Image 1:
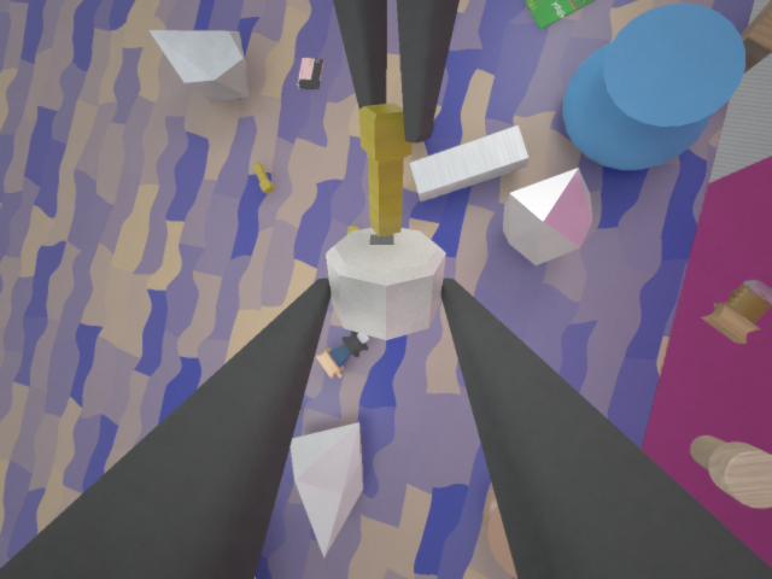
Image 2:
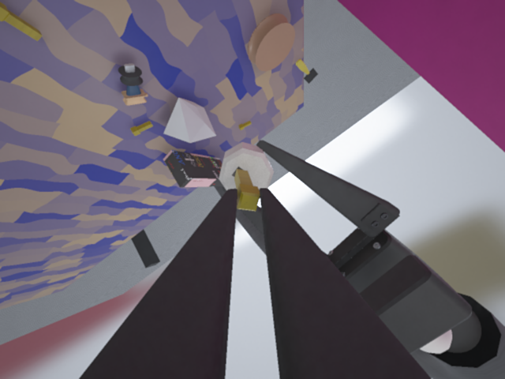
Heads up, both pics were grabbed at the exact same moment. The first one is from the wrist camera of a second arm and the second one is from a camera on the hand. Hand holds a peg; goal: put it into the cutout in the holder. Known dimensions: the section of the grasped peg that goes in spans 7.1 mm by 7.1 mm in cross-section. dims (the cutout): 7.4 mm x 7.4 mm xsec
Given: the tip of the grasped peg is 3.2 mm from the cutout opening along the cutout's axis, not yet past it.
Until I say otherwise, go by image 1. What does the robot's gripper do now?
Swing the peg's rear end 8° to the far side, pivoting on its tip. Turn it 24° clockwise, as seen from its rear end. Move the peg 1.0 mm left. Then push it straight in.

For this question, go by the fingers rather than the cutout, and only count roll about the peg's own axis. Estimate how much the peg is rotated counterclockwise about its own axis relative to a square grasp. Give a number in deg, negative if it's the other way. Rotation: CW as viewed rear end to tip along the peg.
-15

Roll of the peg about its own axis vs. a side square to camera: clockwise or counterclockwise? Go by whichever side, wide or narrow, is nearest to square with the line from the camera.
Counterclockwise
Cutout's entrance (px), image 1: (381, 239)
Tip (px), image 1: (385, 229)
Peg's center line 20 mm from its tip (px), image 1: (385, 164)
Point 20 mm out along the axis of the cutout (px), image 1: (381, 172)
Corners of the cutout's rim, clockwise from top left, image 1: (370, 234), (393, 234), (394, 244), (369, 244)
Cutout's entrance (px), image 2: (239, 174)
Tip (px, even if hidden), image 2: (240, 174)
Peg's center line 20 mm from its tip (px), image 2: (245, 190)
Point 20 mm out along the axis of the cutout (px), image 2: (239, 186)
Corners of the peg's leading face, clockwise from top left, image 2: (237, 169), (246, 171), (244, 179), (234, 178)
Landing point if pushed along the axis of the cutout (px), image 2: (240, 172)
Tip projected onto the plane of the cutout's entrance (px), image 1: (385, 239)

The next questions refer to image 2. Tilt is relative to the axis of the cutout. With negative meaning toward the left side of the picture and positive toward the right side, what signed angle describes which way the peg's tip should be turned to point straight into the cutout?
+7°

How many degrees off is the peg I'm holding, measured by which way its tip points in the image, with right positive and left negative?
-7°
